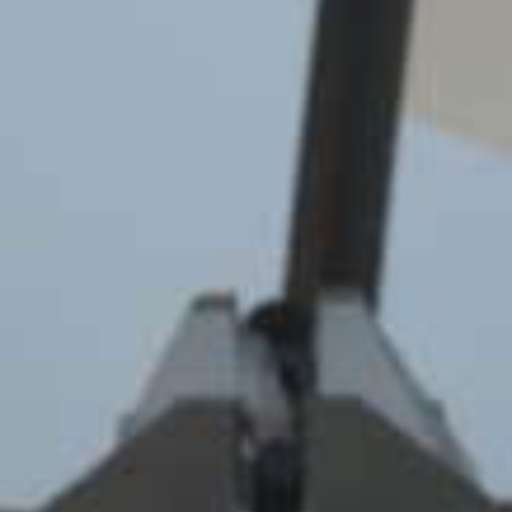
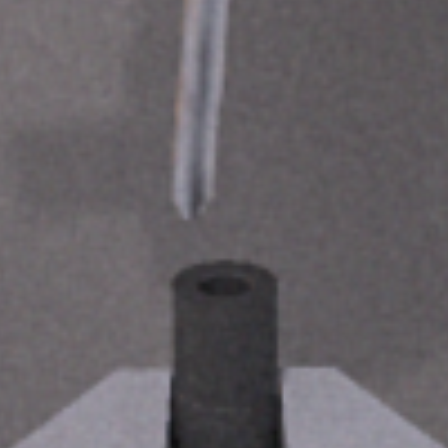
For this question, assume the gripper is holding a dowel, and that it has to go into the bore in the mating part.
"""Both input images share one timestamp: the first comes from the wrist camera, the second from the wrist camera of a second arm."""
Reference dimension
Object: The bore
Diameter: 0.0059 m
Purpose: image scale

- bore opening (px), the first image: [277, 382]
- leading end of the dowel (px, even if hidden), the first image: [247, 345]
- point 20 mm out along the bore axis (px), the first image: [278, 430]
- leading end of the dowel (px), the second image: [190, 217]
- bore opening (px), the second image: [224, 282]
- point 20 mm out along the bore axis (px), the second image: [223, 118]
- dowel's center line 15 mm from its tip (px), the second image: [200, 98]
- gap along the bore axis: 5.0 mm
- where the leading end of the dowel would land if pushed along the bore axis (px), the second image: [190, 254]
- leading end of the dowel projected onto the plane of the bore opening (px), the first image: [247, 335]
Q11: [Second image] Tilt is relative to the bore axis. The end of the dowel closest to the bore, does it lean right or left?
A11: It leans left.
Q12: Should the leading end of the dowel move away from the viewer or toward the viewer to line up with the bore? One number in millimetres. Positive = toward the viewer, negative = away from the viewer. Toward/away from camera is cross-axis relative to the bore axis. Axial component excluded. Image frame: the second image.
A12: +8.0
